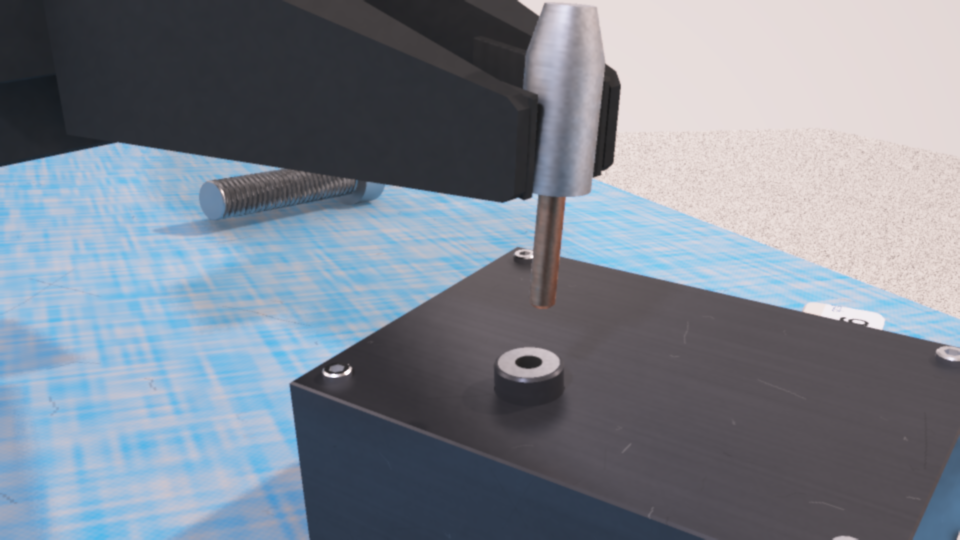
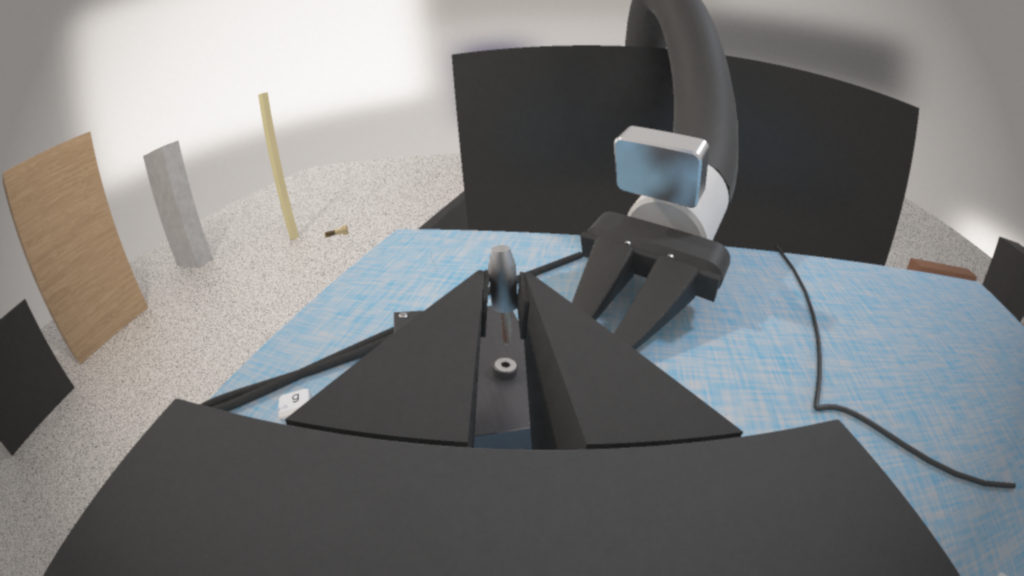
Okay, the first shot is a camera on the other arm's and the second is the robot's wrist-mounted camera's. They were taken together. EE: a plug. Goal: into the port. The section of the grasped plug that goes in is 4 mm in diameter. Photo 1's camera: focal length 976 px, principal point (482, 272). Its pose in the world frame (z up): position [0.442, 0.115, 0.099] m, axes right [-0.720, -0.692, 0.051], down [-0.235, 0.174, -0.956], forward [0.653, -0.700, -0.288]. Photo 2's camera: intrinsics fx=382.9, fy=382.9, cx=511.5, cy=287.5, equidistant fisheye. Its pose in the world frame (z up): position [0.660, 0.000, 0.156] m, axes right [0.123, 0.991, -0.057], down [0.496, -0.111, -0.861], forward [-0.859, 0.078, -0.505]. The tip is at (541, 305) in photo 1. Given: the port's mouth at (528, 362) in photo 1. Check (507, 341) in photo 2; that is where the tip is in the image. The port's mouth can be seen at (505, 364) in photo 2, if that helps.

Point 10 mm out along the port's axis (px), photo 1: (527, 304)
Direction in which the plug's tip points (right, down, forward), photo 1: [-0.07, 0.95, 0.32]
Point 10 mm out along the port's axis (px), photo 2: (507, 346)
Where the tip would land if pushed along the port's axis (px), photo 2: (505, 360)
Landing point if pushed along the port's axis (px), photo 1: (542, 369)
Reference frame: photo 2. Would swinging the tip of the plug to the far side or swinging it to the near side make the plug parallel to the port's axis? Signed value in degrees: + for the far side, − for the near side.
-1
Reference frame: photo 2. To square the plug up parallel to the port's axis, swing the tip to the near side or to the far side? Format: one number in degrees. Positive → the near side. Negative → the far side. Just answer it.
1
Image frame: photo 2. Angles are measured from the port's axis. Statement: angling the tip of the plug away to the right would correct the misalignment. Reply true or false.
false
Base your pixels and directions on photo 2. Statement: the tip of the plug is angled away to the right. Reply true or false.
true
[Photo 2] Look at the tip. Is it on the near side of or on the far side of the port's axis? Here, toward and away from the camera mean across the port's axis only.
Far side
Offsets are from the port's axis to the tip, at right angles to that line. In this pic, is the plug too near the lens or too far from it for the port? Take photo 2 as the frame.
Too far
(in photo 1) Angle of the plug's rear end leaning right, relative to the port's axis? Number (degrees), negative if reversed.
6
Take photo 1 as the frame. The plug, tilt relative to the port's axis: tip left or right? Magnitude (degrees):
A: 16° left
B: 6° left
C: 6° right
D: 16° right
B
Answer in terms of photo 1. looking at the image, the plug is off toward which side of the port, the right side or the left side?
the right side
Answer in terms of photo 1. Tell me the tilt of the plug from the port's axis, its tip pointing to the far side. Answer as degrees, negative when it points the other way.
-5
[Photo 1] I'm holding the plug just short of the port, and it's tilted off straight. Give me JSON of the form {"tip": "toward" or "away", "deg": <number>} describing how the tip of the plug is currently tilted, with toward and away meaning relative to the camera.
{"tip": "toward", "deg": 5}
